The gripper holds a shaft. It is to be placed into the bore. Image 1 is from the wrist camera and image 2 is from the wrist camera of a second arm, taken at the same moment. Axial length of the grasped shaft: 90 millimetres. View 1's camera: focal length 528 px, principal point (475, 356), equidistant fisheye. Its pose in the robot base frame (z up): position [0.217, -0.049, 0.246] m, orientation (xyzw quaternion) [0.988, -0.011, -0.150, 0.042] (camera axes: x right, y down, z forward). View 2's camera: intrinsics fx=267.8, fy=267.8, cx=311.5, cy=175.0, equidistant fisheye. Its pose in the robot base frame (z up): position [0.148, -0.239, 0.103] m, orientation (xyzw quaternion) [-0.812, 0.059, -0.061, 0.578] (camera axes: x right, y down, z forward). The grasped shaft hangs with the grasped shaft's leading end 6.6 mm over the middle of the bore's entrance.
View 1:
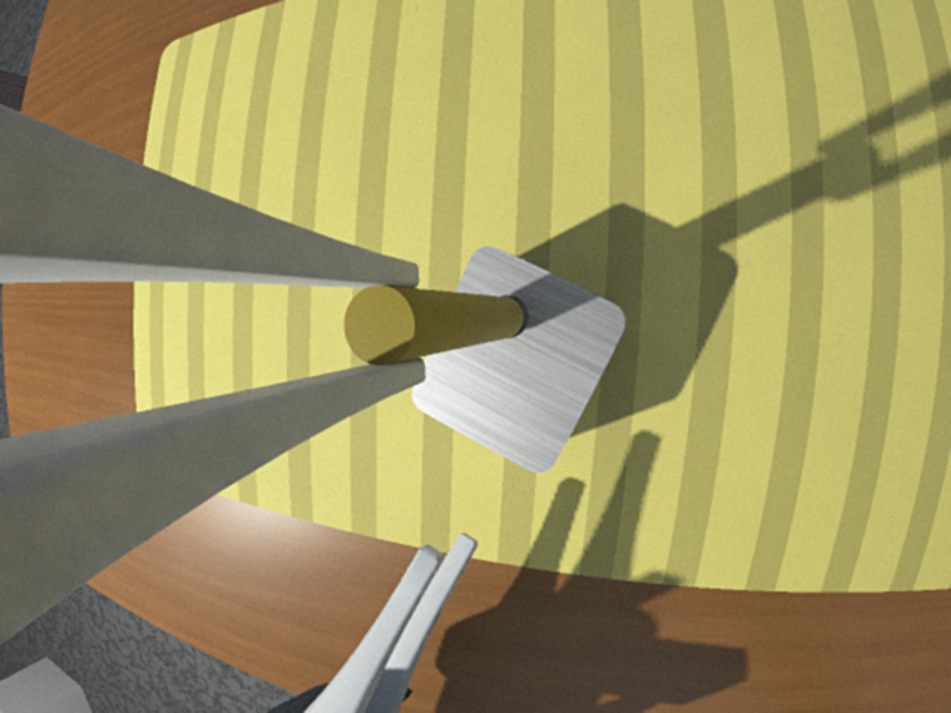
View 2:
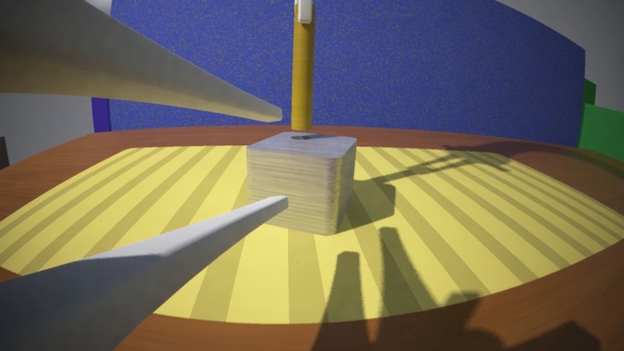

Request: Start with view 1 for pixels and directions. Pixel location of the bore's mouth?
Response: (507, 316)

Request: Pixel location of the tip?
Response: (502, 317)

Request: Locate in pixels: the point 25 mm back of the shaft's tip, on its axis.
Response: (481, 319)

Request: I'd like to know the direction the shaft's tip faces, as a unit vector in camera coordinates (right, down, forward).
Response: [0.30, -0.08, 0.95]

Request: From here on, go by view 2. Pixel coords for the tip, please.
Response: (301, 128)

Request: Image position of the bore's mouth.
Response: (301, 137)

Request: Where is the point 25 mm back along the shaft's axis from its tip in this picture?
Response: (302, 93)

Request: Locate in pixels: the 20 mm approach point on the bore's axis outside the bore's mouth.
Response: (302, 110)

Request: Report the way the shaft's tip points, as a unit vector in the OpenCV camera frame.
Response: [-0.03, 0.95, 0.32]

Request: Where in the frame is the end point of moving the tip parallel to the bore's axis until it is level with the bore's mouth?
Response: (301, 137)

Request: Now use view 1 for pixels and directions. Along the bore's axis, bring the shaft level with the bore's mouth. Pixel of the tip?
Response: (507, 317)
